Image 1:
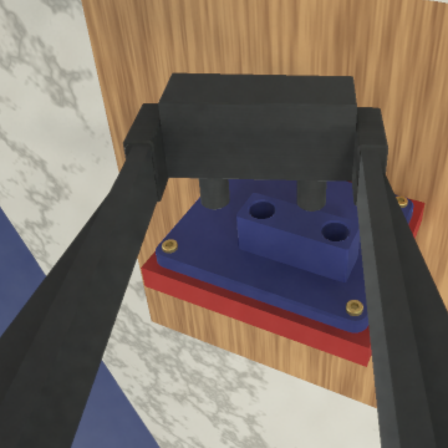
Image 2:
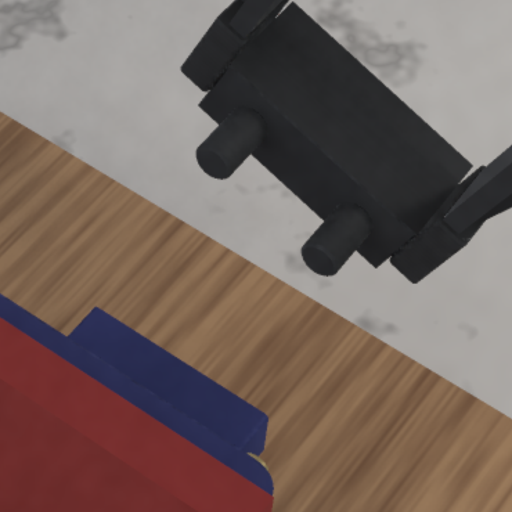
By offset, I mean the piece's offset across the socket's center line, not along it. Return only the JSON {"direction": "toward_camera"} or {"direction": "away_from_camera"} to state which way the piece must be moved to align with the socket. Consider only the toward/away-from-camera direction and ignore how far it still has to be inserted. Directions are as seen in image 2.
{"direction": "away_from_camera"}

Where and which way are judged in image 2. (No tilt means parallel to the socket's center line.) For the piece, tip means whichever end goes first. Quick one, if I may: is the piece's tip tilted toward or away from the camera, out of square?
Toward
